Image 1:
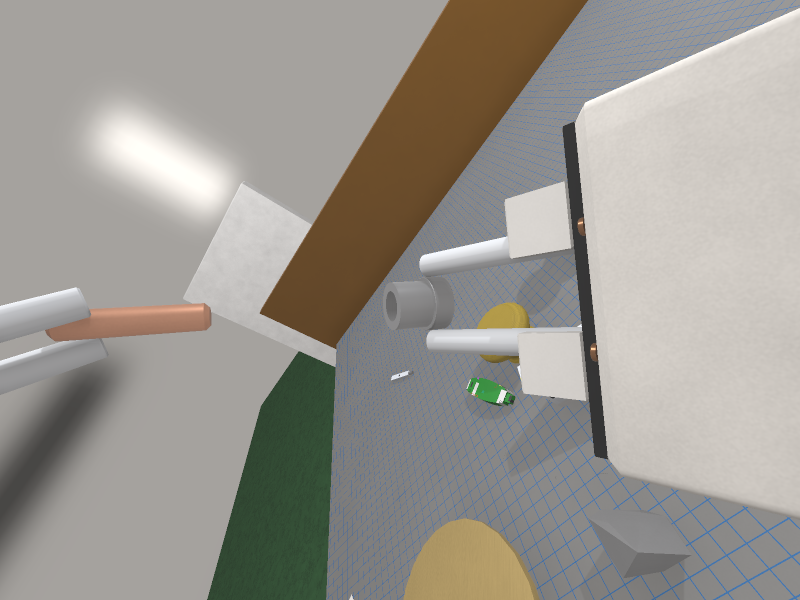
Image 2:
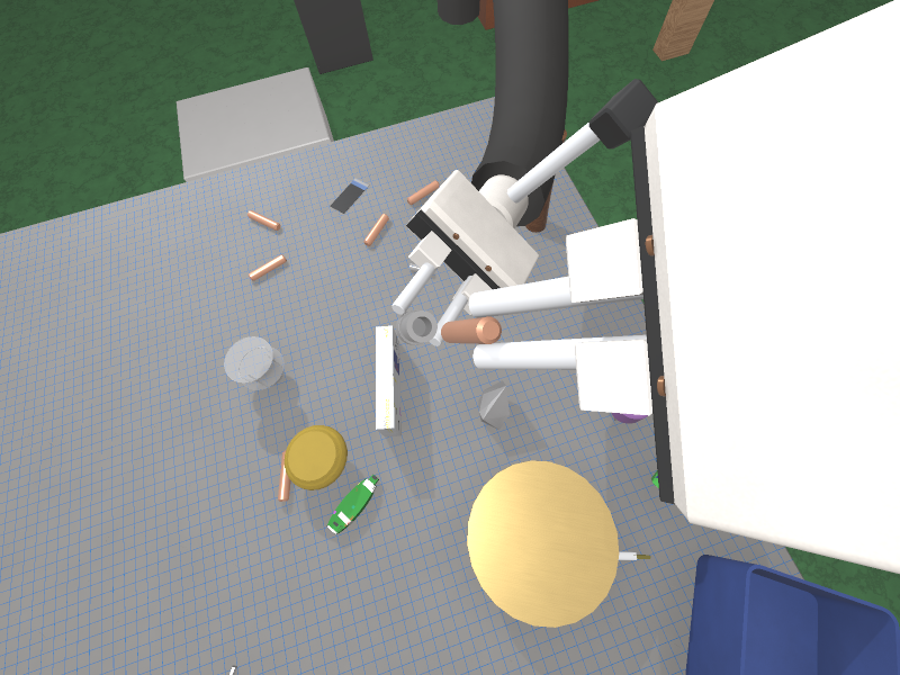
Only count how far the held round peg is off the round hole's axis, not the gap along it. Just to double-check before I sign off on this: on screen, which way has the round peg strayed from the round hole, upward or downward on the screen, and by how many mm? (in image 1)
Upward, 1 mm
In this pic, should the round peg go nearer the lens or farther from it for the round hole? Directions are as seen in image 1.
Nearer
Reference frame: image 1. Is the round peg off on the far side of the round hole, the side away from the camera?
Yes
